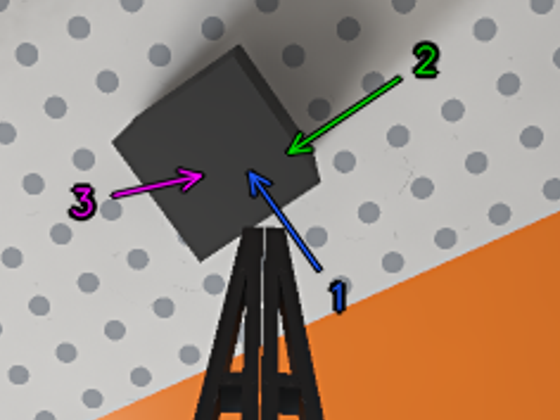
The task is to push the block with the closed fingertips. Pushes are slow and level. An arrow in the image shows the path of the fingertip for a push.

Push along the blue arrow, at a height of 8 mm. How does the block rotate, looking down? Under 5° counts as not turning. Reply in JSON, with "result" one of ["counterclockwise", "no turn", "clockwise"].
{"result": "no turn"}
